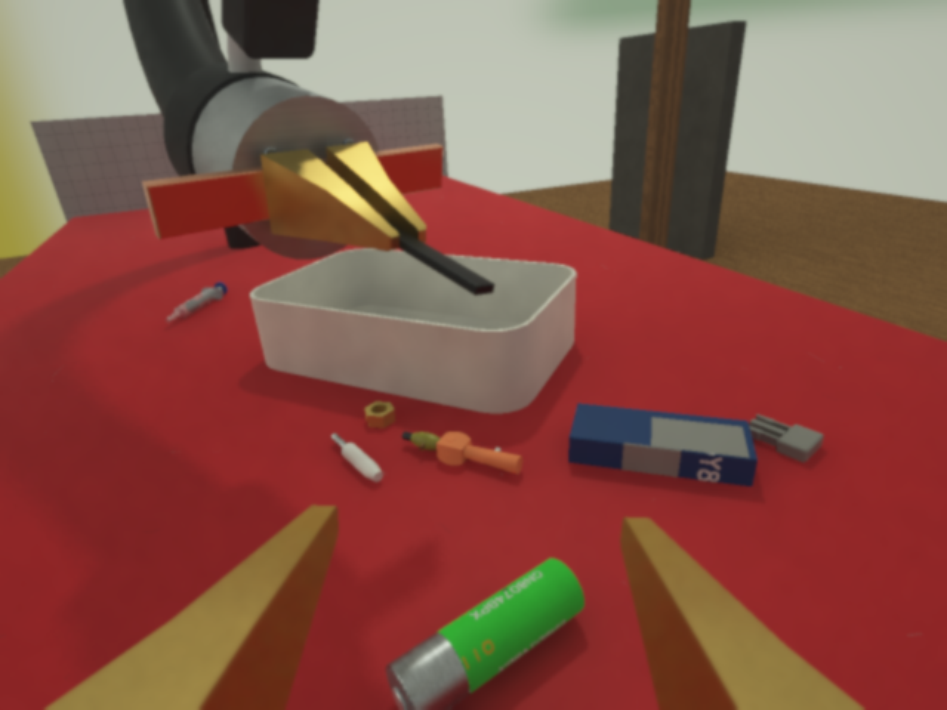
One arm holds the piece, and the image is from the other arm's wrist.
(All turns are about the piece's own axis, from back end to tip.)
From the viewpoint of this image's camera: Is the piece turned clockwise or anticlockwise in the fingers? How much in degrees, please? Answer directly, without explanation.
10° clockwise
